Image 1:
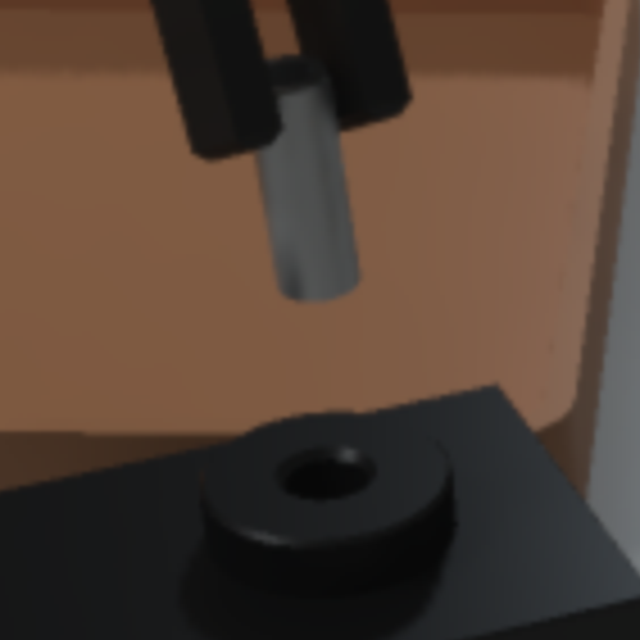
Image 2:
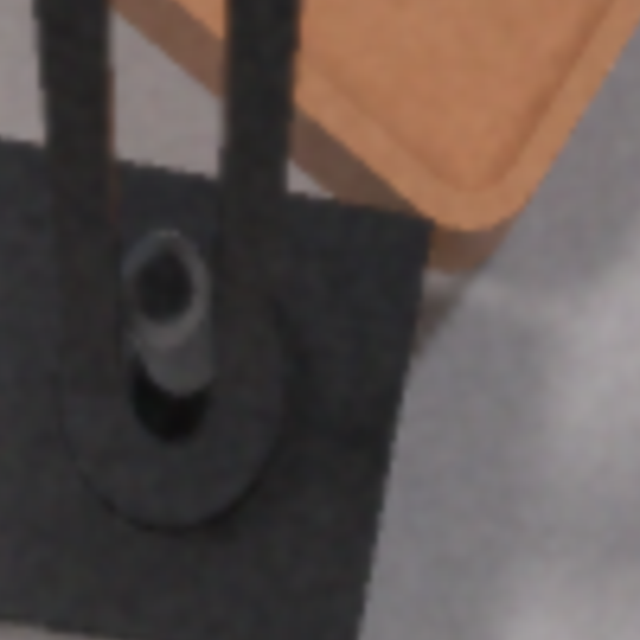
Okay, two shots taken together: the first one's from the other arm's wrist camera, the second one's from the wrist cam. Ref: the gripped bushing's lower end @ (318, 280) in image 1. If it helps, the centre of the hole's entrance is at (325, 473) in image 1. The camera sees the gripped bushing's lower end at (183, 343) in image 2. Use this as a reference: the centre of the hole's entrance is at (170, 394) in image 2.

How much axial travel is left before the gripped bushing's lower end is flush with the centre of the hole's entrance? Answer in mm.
15.0 mm
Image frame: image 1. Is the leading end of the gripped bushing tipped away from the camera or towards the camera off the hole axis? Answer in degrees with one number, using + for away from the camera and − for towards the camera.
1
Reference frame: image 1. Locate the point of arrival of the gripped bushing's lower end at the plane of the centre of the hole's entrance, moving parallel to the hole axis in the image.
(337, 463)
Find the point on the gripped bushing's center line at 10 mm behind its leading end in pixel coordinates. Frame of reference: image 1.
(297, 151)
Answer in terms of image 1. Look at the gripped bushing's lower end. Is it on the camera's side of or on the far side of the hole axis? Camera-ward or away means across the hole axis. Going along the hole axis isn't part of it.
Far side
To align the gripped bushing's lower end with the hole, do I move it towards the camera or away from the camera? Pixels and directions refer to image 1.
Towards
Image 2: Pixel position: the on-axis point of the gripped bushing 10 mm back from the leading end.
(171, 311)
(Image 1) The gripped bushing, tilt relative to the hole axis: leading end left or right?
Right
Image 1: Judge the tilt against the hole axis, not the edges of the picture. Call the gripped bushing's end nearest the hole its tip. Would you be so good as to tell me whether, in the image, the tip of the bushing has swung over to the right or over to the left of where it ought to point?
It has swung 3° over to the right.
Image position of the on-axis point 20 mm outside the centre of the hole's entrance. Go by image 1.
(298, 225)
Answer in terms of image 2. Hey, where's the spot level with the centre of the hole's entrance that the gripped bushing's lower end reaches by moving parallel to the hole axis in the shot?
(187, 382)
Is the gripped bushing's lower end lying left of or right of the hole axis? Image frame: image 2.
Right
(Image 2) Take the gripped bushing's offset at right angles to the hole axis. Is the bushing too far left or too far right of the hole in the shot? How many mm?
Right, 1.4 mm
